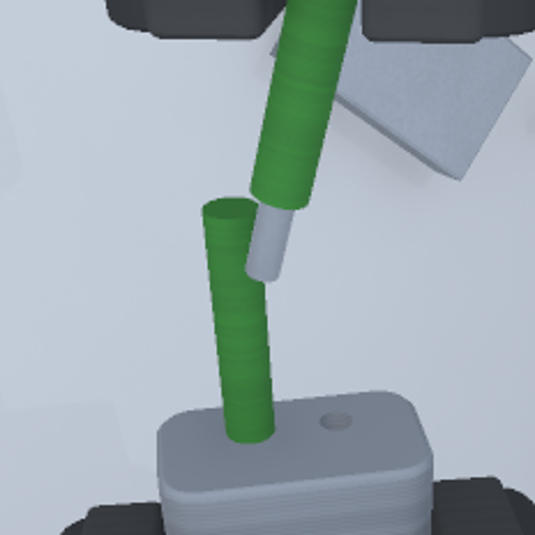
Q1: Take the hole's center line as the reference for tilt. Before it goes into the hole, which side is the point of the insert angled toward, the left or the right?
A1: It's angled toward the left.

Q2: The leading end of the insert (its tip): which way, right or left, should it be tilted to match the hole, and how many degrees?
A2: Right, 15°

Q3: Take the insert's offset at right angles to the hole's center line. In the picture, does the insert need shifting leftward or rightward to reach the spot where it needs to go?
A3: It needs shifting rightward.

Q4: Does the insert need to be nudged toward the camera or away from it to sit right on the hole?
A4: Away from it

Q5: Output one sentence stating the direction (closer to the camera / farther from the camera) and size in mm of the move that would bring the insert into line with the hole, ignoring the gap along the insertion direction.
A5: Move it 6.5 mm farther from the camera.

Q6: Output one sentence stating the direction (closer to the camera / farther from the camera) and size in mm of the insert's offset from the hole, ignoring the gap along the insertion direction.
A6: The insert is 6.5 mm closer to the camera.

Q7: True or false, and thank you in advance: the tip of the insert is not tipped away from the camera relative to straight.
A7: False

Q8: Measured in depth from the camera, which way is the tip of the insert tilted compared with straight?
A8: Away from the camera

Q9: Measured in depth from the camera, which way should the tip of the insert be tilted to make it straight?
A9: Toward the camera
